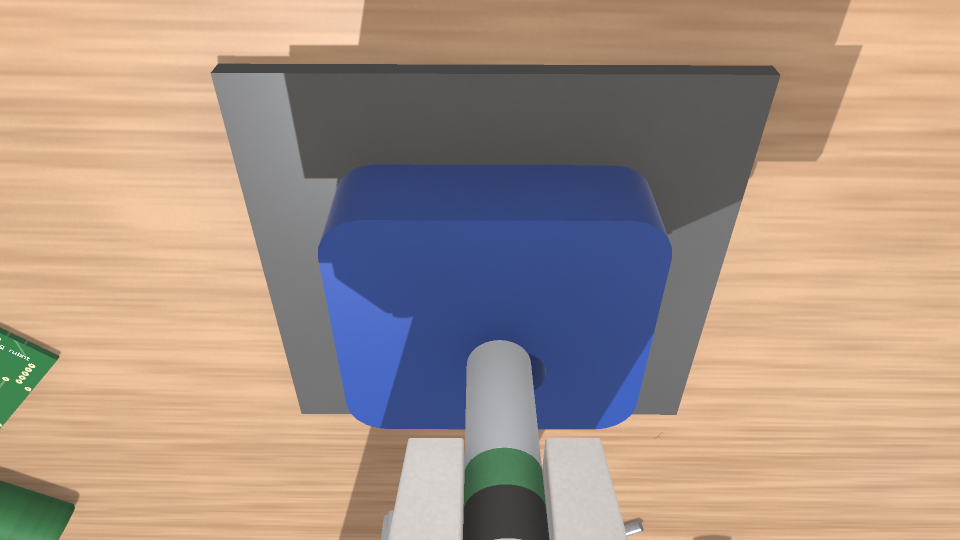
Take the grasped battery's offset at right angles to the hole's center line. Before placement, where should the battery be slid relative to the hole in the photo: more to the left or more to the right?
It should be slid more to the right.

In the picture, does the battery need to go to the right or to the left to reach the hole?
It needs to go to the right.

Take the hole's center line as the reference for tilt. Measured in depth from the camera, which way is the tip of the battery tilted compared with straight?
Away from the camera

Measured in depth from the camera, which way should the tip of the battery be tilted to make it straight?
Toward the camera

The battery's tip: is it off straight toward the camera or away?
Away, by 8°.

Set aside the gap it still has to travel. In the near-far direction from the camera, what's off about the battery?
It's too near the camera.

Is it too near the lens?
Yes
